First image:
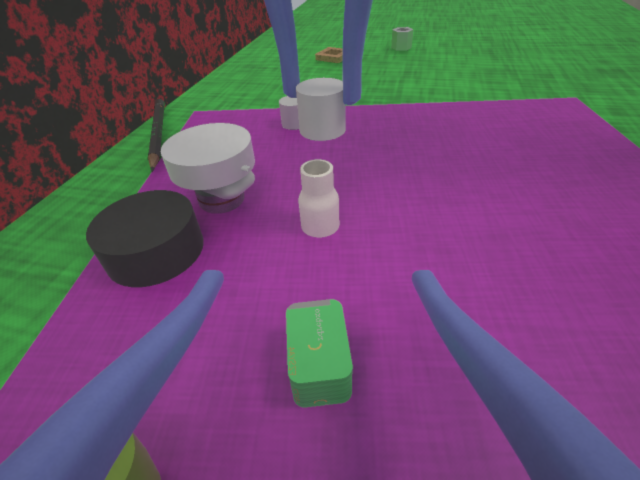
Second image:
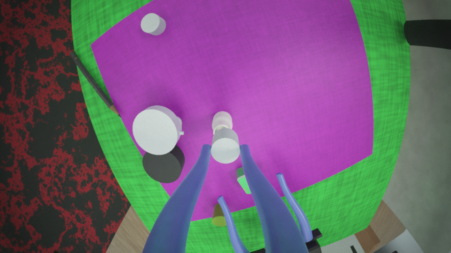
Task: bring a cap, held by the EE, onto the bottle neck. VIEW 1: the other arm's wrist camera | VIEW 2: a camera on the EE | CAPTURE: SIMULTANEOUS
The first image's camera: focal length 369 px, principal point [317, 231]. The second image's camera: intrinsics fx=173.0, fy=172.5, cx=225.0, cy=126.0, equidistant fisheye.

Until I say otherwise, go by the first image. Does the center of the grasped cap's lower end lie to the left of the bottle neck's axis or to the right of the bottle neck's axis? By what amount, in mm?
4.2 mm right
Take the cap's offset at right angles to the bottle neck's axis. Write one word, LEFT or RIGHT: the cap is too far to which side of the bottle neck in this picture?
RIGHT
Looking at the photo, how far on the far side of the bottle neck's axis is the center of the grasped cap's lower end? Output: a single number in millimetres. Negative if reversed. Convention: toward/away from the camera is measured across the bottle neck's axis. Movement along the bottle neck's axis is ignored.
+0.3
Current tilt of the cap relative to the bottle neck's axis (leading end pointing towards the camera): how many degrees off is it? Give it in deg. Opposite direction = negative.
0.0
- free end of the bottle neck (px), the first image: [316, 167]
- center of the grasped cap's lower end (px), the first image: [322, 130]
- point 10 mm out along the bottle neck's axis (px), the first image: [315, 150]
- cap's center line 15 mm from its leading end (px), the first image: [321, 100]
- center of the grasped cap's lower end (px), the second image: [225, 139]
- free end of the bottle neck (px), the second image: [221, 132]
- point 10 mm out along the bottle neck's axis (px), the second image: [221, 136]
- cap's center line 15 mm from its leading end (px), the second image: [225, 147]
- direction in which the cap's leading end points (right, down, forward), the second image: [0.00, -0.35, 0.94]
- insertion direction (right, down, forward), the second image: [0.00, -0.35, 0.94]
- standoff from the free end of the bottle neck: 21.1 mm
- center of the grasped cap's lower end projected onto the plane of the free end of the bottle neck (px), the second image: [225, 130]
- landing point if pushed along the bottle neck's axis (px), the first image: [324, 166]
